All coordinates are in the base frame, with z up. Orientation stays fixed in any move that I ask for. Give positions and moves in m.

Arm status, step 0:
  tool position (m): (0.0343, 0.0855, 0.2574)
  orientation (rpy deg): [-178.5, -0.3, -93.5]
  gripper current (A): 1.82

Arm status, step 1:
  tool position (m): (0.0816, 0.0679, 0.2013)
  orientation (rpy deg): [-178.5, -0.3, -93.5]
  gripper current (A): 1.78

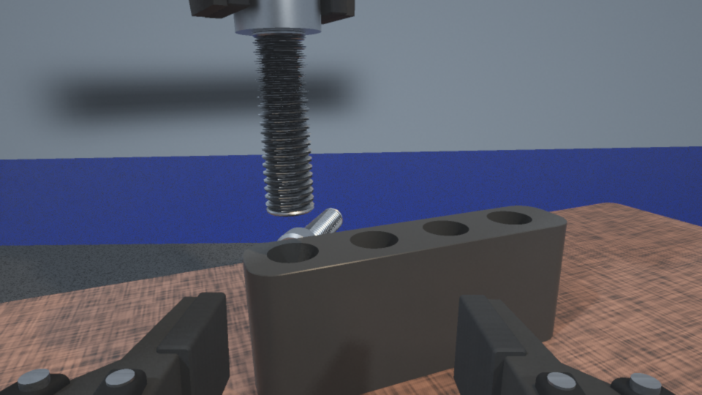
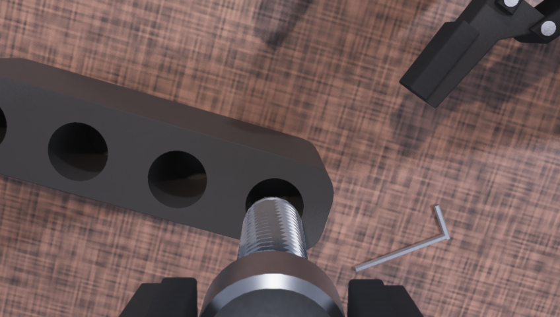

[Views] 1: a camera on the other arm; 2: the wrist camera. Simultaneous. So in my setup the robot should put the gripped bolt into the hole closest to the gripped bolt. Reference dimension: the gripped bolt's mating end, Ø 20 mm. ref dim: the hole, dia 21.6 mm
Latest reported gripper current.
1.78 A
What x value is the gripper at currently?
0.0816 m
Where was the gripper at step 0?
(0.0343, 0.0855, 0.2574)
